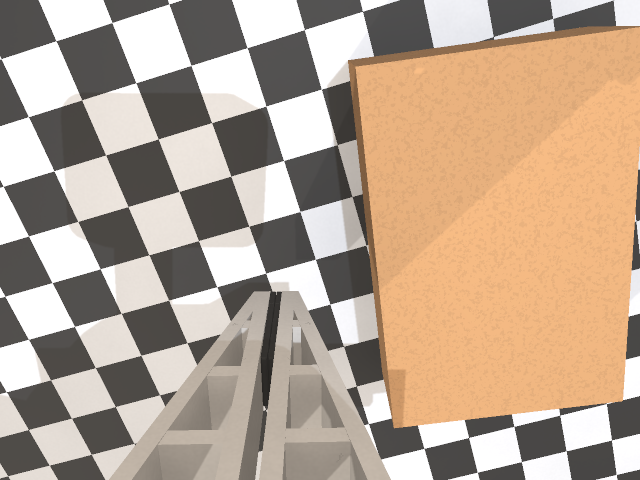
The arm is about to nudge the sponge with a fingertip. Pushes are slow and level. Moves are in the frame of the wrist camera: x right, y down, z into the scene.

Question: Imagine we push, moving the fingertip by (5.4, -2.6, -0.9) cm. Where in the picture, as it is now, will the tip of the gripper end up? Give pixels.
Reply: (489, 213)

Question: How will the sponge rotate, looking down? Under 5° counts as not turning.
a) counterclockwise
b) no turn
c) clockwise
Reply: c

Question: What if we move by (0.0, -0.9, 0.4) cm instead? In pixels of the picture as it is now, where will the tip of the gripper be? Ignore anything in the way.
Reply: (278, 275)
